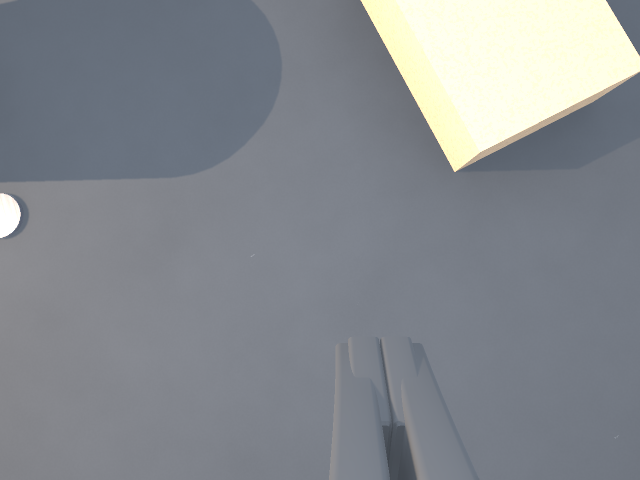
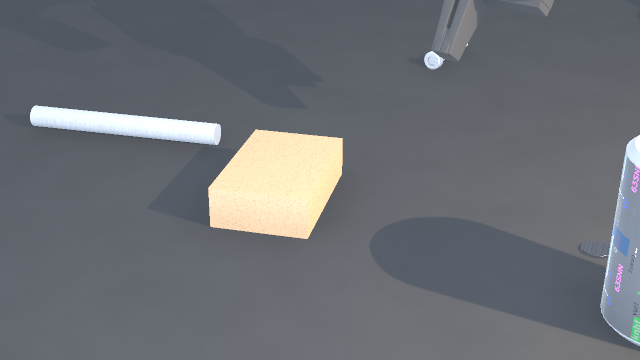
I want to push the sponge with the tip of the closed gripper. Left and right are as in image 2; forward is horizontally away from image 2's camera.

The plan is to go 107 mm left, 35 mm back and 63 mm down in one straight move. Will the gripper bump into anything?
Yes
